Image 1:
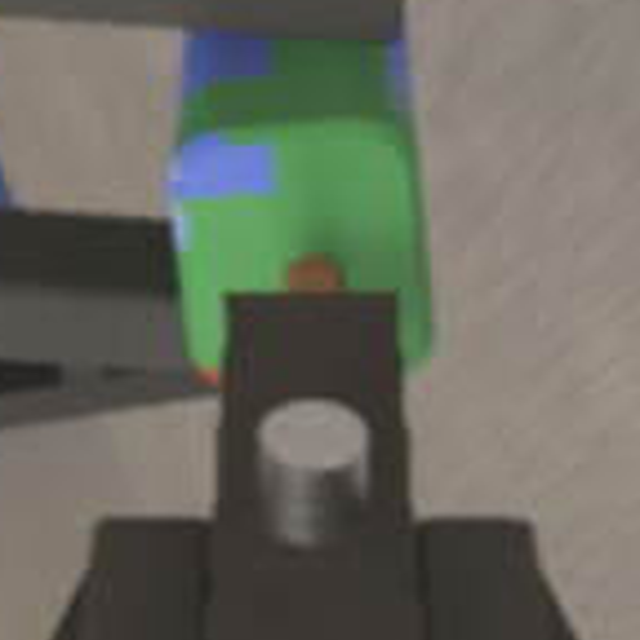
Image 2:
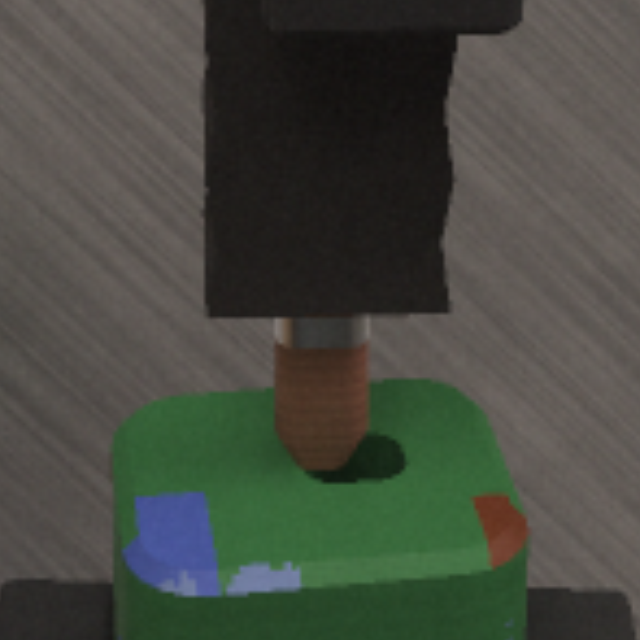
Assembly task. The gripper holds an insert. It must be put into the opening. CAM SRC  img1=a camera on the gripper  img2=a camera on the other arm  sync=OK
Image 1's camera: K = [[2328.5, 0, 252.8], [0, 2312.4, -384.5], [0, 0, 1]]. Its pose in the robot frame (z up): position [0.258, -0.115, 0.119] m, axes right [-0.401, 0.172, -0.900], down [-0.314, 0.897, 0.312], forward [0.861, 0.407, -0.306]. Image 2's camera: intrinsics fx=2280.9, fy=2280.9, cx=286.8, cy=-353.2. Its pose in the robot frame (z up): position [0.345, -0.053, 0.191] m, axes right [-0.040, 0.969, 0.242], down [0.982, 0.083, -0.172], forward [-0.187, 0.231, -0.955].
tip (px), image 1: (311, 271)
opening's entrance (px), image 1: (314, 291)
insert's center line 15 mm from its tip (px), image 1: (312, 430)
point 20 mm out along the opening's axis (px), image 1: (316, 515)
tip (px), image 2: (320, 458)
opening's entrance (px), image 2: (352, 458)
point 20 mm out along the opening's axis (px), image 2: (357, 50)
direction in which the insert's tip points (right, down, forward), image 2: [0.00, 0.97, 0.24]
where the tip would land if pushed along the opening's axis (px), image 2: (320, 461)
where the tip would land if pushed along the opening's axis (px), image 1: (311, 269)

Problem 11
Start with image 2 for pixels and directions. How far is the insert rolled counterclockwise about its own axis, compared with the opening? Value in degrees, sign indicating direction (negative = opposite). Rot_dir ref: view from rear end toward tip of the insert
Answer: -5

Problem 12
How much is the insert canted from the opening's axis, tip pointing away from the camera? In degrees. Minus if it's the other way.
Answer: 0

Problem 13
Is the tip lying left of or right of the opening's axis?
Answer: left

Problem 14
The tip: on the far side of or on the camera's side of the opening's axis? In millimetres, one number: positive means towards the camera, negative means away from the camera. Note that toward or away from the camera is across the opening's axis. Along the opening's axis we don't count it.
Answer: 0.3

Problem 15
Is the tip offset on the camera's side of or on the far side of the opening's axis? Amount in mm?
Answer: 0.3 mm to the camera's side
